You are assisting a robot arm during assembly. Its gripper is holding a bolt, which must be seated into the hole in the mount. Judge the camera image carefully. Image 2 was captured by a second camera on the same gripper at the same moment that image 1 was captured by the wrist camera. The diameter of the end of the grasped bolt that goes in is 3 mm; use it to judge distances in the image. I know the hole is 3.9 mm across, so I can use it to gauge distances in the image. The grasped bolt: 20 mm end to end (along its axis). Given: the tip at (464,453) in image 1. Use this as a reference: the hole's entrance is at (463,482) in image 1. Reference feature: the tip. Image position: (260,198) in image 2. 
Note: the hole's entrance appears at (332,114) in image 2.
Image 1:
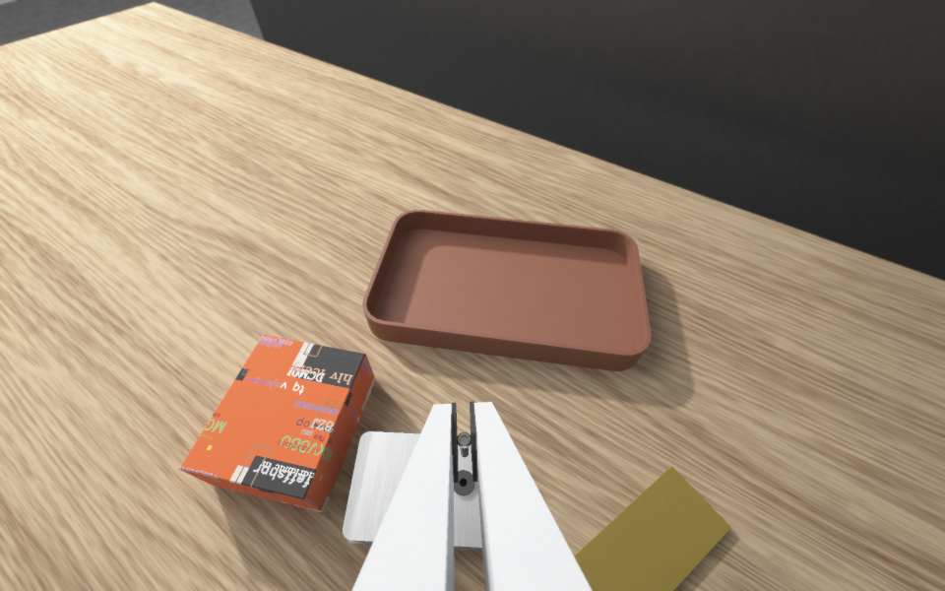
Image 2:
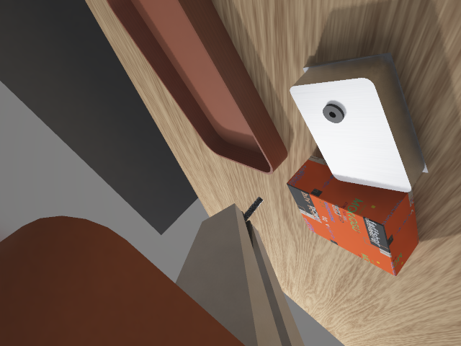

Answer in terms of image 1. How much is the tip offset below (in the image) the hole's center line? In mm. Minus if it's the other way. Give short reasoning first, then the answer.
Tip at (464,453), hole at (463,482)
Gap along the axis ≈ 61.2 mm
Pushed straight in, it lands at (465,482)
Its miss has a component of 0.2 px toward the top of the picture
Scale that way ≈ 2.2 px/mm
Offset = 0.2 / 2.2 = 0.1 mm
Answer: -0.1

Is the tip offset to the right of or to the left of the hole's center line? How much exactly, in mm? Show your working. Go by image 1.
Tip at (464,453), hole at (463,482)
Gap along the axis ≈ 61.2 mm
Pushed straight in, it lands at (465,482)
Its miss has a component of 2.4 px to the right
Scale that way ≈ 2.03 px/mm
Offset = 2.4 / 2.03 = 1.2 mm
Answer: right, 1.2 mm
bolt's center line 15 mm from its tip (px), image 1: (464,442)
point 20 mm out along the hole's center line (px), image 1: (462,474)
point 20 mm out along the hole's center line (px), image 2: (311,140)
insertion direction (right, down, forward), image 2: [0.63, -0.70, 0.34]
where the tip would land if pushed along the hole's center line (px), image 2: (331,113)
